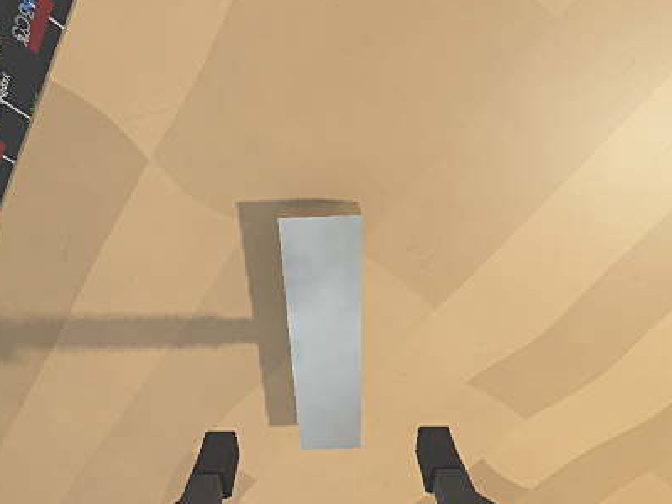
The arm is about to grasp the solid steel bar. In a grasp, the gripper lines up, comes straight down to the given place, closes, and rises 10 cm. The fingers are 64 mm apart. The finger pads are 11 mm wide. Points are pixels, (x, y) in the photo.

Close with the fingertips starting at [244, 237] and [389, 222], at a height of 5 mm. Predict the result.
It swings in the fingers, since they grip too far from its center of mass.
